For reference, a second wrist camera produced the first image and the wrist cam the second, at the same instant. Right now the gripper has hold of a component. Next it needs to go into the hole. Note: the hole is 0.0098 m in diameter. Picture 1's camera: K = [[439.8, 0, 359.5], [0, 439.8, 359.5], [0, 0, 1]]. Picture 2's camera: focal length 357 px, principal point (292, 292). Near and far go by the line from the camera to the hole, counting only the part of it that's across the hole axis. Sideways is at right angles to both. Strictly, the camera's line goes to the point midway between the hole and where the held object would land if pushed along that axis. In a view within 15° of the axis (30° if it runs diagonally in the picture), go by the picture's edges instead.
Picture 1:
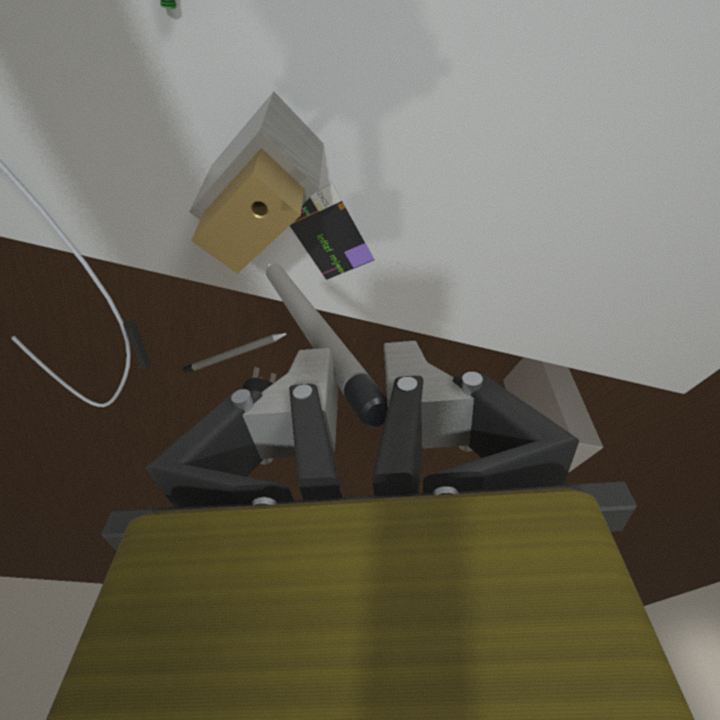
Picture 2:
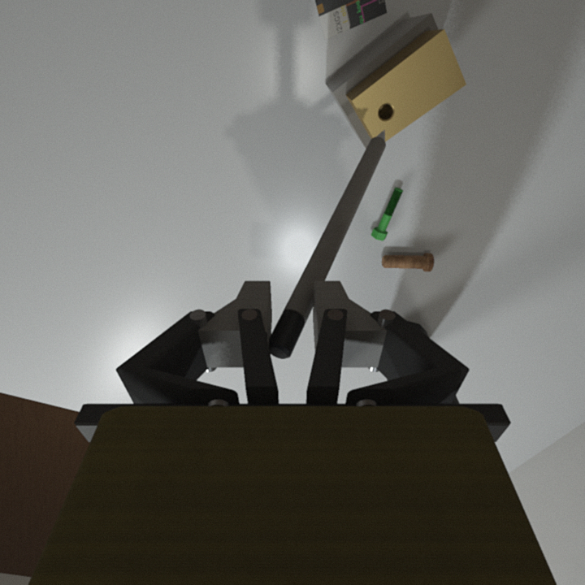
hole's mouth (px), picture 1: (259, 209)
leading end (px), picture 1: (269, 264)
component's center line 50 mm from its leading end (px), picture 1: (290, 294)
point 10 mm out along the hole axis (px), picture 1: (257, 218)
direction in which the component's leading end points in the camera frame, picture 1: [-0.36, -0.43, 0.83]
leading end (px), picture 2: (384, 130)
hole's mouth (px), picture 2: (386, 112)
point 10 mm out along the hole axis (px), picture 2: (389, 114)
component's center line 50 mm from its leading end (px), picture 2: (359, 182)
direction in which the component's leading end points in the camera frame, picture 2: [0.38, -0.74, 0.56]
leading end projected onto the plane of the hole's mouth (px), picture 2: (365, 113)
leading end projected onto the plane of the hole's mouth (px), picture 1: (281, 206)

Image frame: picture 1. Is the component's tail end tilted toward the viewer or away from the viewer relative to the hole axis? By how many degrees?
toward, 26°

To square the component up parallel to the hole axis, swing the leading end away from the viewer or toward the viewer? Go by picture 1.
toward

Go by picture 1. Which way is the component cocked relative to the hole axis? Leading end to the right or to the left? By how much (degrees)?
left, 12°

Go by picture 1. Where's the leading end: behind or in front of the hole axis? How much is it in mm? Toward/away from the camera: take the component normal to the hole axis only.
in front, 6.6 mm

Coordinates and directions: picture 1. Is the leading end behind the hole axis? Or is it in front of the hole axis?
in front
